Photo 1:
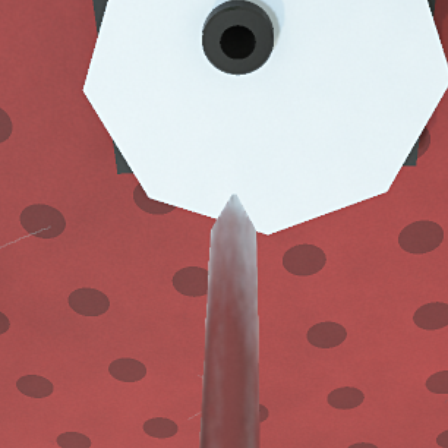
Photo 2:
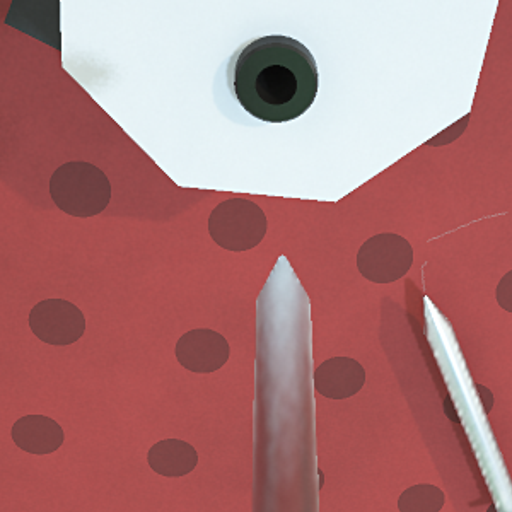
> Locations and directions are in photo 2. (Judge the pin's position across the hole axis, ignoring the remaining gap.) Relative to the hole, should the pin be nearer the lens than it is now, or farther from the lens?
Farther
